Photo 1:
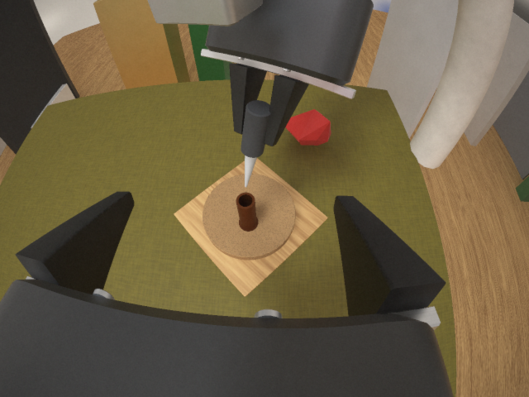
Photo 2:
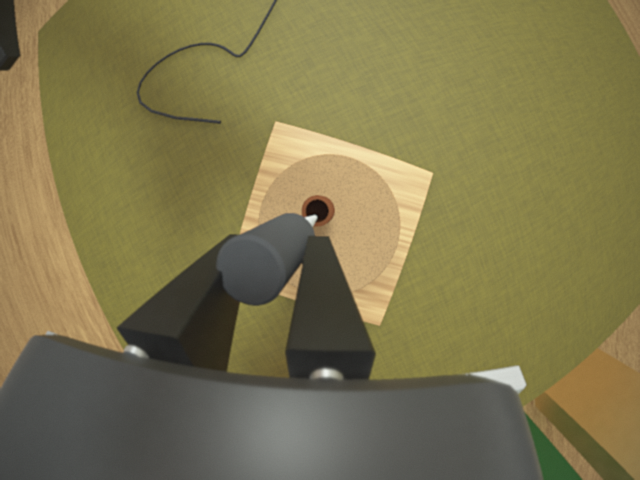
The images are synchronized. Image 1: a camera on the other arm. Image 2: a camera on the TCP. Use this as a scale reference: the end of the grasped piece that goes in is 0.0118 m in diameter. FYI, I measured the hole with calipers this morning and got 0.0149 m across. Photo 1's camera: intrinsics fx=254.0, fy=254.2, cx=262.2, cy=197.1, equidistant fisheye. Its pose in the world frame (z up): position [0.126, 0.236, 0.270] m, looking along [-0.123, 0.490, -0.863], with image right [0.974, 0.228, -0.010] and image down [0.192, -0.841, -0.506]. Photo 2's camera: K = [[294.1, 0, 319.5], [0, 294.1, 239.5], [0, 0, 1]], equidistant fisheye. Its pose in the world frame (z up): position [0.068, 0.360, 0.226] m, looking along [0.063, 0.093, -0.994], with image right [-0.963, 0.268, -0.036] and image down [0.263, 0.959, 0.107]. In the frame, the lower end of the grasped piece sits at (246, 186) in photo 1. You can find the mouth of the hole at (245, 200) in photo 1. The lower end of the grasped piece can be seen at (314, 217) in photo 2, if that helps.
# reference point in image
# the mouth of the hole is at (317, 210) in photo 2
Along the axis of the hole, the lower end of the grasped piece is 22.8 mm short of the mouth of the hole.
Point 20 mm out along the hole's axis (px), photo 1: (244, 190)
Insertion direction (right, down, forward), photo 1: [0.01, 0.51, 0.86]
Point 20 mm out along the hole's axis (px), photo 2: (315, 211)
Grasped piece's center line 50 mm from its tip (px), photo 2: (292, 235)
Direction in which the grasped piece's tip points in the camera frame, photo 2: [0.15, -0.21, 0.96]
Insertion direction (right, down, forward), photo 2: [0.04, -0.11, 0.99]
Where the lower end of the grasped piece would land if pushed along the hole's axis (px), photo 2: (316, 216)
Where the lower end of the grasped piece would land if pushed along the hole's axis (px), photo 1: (247, 198)
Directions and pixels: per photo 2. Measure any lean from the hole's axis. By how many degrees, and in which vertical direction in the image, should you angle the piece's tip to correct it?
6° down
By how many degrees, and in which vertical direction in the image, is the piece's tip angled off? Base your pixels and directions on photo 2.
6° up
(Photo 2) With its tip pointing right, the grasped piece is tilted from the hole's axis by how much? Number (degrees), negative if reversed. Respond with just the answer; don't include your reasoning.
7
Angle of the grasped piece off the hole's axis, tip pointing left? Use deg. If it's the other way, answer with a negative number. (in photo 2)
-7
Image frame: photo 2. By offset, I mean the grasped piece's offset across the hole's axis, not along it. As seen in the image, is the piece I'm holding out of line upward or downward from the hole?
downward
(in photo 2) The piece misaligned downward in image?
Yes
